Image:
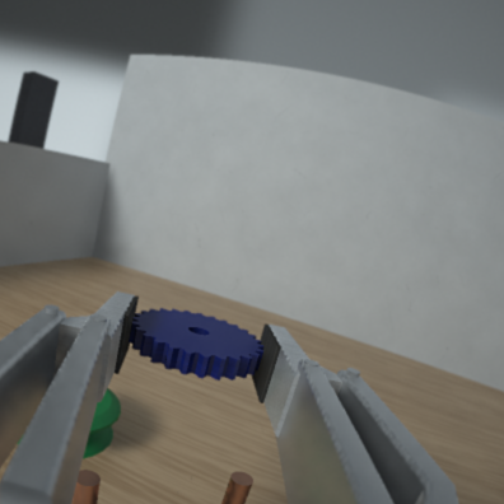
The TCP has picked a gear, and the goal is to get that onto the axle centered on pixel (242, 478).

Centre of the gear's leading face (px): (194, 349)
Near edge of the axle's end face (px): (241, 485)
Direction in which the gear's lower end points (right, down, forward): [-0.22, 0.93, 0.28]
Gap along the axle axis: 32.4 mm
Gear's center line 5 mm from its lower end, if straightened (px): (197, 338)
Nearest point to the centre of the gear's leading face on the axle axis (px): (268, 402)
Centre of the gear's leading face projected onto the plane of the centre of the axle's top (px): (177, 418)
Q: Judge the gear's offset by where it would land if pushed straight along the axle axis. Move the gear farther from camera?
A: No
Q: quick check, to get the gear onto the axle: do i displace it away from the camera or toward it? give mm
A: toward the camera, 30.1 mm
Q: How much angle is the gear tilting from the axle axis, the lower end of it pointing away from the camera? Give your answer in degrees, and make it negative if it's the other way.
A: 0
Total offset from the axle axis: 43.2 mm
